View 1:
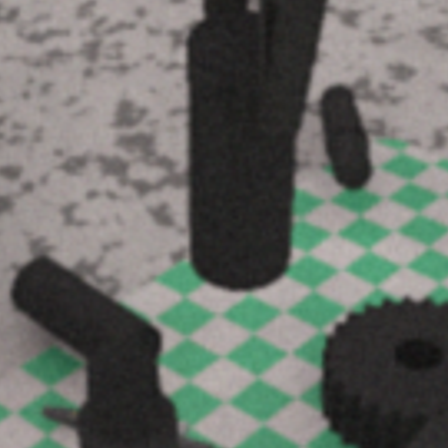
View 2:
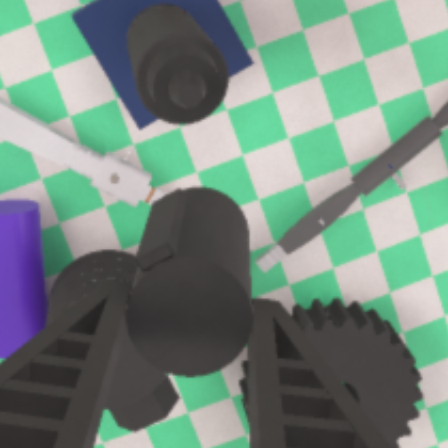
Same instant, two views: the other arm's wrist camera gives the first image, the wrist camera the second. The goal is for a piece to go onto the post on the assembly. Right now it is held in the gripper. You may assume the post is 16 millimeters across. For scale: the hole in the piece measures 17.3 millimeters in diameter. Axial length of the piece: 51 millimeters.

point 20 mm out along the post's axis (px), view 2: (199, 113)
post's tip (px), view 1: (118, 328)
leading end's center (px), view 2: (199, 234)
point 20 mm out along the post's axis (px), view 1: (110, 243)
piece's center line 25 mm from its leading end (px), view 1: (242, 157)
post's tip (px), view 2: (190, 95)
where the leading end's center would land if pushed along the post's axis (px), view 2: (197, 226)
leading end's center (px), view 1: (239, 257)
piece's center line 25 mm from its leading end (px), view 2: (195, 271)
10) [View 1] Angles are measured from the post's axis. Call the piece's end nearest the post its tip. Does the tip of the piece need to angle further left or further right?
Further right
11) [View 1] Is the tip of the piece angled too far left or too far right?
Too far left
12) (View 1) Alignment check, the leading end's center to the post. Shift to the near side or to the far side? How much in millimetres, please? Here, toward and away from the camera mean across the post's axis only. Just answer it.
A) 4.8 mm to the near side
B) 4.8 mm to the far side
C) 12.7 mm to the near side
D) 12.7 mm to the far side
C
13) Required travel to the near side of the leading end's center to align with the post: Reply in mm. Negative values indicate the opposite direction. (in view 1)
12.7
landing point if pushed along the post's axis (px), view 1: (240, 282)
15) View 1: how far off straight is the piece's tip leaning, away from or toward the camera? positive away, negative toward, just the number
+7°
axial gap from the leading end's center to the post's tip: 6.0 mm
